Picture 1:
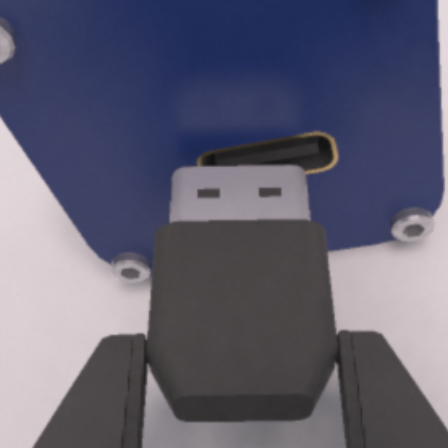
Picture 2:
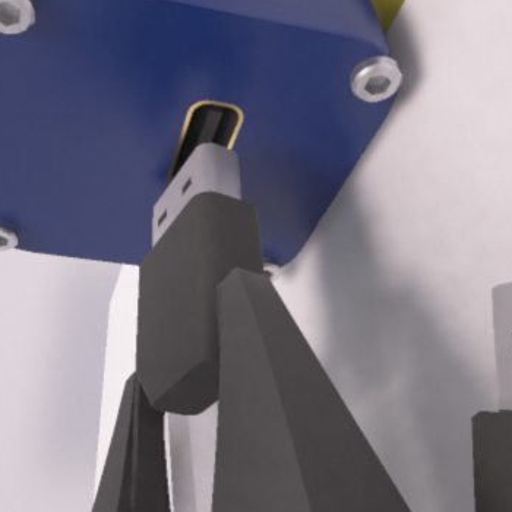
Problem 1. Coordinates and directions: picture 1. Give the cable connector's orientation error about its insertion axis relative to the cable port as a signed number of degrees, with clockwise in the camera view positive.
13°
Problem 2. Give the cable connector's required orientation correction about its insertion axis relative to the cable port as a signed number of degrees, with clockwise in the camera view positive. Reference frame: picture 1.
-13°
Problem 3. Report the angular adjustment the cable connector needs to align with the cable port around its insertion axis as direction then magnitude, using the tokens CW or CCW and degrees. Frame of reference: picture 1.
CCW 13
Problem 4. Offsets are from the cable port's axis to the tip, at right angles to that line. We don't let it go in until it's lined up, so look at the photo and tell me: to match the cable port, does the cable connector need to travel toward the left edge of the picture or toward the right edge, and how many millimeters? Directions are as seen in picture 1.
Toward the right edge, 4 mm
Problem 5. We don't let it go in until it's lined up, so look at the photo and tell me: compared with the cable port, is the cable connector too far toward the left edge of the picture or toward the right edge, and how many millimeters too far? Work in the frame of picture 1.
Toward the left edge, 4 mm
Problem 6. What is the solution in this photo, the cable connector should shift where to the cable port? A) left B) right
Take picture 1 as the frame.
B
